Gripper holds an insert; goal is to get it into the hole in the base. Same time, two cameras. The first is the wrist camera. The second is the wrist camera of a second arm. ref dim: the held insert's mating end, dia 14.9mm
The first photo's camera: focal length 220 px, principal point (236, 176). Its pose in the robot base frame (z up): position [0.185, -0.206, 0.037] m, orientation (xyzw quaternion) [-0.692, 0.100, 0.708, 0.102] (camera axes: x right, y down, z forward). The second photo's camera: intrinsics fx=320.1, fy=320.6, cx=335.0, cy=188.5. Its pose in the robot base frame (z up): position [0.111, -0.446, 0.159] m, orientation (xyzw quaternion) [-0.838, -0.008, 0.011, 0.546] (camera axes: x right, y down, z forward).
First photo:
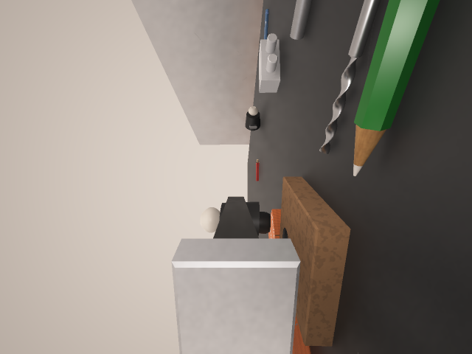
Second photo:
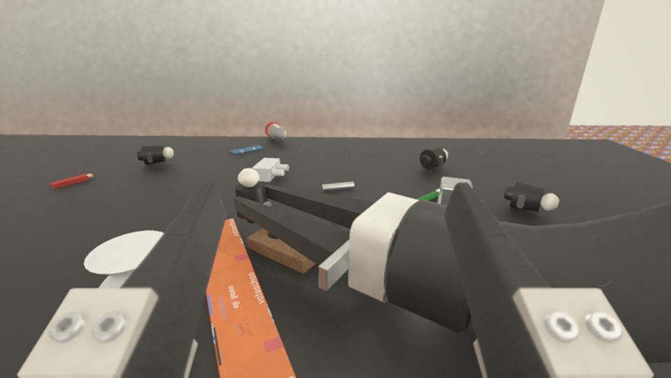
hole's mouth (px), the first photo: (285, 243)
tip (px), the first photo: (269, 222)
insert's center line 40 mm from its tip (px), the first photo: (212, 219)
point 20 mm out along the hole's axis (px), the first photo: (250, 243)
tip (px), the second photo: (254, 220)
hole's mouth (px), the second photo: (277, 233)
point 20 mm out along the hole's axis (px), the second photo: (275, 213)
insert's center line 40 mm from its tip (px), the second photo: (248, 178)
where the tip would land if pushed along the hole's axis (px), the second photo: (255, 225)
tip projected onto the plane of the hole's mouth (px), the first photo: (277, 223)
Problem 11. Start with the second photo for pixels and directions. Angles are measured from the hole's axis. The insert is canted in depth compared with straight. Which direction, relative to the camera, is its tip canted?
Toward the camera
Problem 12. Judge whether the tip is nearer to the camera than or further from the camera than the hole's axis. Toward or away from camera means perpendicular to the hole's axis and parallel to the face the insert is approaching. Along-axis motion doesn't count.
further
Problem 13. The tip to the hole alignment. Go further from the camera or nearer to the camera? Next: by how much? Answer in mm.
nearer, 19.0 mm
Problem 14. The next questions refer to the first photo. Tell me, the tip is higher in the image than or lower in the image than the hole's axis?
higher
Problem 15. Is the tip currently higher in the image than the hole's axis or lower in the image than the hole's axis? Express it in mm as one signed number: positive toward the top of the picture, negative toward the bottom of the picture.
12.3
